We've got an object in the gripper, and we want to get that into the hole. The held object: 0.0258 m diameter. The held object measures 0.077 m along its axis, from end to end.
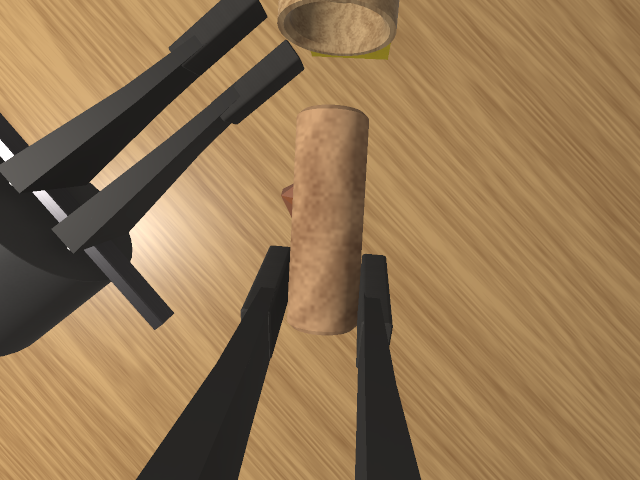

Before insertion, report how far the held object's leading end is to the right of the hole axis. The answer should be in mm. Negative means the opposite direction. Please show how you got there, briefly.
Tip at (333, 114), hole at (336, 31)
Gap along the axis ≈ 22.5 mm
Pushed straight in, it lands at (338, 49)
Its miss has a component of 3.5 px to the right
Scale that way ≈ 2.99 px/mm
Offset = 3.5 / 2.99 = 1.2 mm
So: +1.2

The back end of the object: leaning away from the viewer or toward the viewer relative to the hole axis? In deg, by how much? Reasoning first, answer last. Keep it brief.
If it were straight, the object would be seen about 76° from end-on
It's seen about 74° from end-on
Its back end leans 76 - 74 = 2° toward the viewer, so its tip points away from the viewer
So: 2° toward

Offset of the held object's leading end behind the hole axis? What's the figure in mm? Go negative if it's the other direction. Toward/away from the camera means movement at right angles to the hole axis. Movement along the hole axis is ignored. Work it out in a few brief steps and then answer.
Tip at (333, 114), hole at (336, 31)
Gap along the axis ≈ 22.5 mm
Pushed straight in, it lands at (338, 49)
Its miss has a component of 17.9 px away from the viewer
Scale that way ≈ 1.37 px/mm
Offset = 17.9 / 1.37 = 13.1 mm
So: +13.1
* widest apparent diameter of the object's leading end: 62 px
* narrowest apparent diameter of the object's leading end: 18 px
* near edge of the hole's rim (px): (338, 5)
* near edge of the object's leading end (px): (334, 104)
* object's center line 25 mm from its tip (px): (329, 184)
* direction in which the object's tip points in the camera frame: [0.05, -1.00, -0.05]
